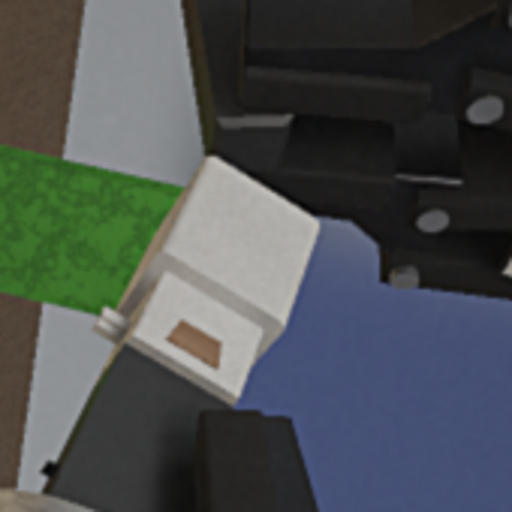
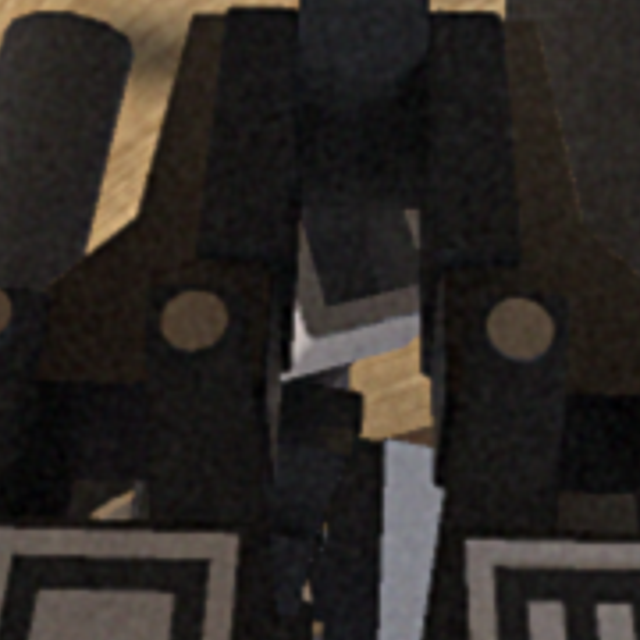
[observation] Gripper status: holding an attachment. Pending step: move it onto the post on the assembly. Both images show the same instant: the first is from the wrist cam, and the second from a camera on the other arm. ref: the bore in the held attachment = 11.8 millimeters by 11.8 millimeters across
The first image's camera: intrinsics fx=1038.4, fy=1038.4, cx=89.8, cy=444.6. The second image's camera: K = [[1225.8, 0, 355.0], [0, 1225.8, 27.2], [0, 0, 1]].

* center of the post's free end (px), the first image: (249, 149)
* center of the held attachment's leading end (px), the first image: (233, 232)
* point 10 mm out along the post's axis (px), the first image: (259, 203)
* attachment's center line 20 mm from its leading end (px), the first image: (193, 325)
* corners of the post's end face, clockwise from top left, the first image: (222, 127), (286, 125), (275, 170), (214, 172)
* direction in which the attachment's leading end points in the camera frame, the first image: [0.34, -0.71, 0.61]
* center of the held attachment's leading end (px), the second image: (361, 243)
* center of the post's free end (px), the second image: (360, 175)
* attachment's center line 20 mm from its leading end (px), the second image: (327, 290)
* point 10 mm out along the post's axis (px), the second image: (358, 243)
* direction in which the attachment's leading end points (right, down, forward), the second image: [0.21, -0.45, -0.87]
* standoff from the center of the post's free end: 14.5 mm
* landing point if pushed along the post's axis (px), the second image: (364, 146)
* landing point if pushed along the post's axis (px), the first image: (220, 152)
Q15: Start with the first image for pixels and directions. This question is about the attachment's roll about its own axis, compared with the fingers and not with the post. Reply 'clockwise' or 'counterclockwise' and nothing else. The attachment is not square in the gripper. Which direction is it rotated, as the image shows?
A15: clockwise
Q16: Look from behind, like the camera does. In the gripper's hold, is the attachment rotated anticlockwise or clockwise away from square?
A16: It's rotated clockwise by 23 degrees.
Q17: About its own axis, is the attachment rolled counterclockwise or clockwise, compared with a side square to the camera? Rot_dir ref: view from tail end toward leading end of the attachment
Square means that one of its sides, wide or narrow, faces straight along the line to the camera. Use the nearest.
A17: clockwise
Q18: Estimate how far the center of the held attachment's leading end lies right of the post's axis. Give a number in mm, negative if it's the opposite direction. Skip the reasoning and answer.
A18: -4.1
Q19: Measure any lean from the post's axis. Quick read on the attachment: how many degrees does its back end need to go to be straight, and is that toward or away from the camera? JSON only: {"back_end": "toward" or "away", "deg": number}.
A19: {"back_end": "away", "deg": 19}
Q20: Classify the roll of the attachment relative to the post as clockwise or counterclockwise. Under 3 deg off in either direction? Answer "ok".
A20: clockwise
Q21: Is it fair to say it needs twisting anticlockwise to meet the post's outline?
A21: Yes
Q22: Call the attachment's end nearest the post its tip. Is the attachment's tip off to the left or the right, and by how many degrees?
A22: The right, 20°
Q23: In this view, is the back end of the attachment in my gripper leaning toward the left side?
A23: Yes
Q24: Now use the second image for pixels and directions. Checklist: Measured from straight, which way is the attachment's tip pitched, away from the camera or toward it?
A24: The tip is pitched 24° toward the camera.
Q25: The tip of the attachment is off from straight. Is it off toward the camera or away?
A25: toward
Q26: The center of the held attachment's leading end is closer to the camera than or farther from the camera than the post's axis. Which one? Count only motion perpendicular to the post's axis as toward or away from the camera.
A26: farther
